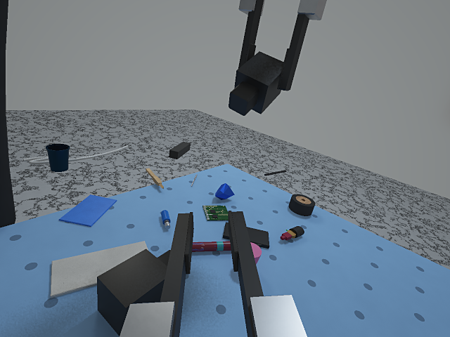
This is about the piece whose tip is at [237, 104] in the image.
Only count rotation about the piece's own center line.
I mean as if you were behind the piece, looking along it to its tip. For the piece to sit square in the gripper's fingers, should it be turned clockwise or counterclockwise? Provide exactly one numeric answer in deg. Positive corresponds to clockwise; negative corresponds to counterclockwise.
+15

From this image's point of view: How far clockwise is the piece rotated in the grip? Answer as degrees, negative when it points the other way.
+15

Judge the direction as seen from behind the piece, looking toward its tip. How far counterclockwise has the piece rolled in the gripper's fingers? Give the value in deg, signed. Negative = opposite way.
+15

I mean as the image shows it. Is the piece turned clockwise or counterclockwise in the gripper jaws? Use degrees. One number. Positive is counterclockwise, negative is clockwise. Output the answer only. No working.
-15
